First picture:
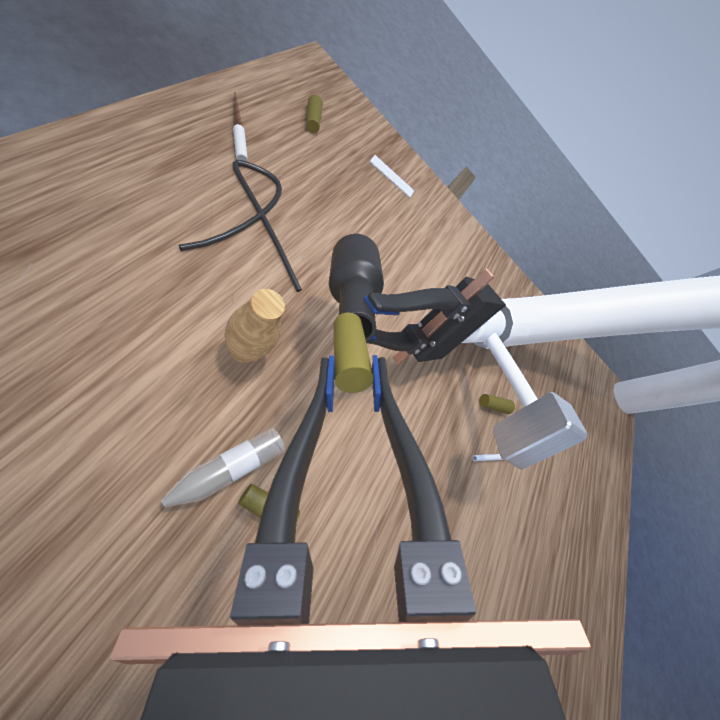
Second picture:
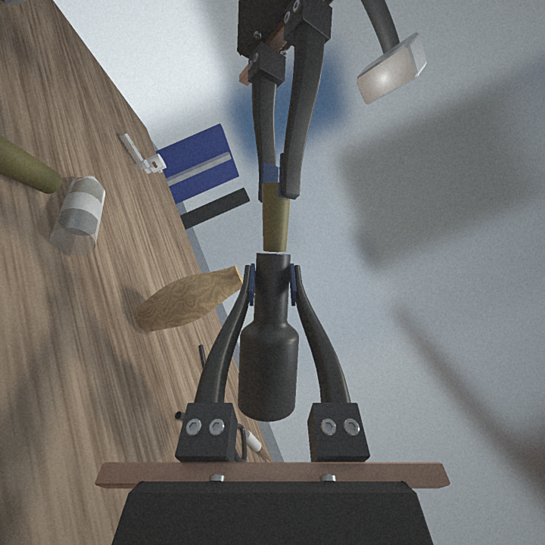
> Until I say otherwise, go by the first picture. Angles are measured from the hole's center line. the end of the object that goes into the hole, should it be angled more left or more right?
right
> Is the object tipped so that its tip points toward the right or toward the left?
Its tip points toward the left.
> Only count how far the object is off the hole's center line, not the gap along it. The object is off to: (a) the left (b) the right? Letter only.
a
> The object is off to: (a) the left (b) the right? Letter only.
a
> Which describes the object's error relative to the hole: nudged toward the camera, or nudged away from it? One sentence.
It's nudged toward the camera.
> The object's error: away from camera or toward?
Toward the camera.
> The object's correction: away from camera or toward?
Away from the camera.
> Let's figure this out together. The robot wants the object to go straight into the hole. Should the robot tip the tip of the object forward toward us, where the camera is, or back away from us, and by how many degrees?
Back away from us, 5 degrees.
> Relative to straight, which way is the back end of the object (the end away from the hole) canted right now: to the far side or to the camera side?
Far side
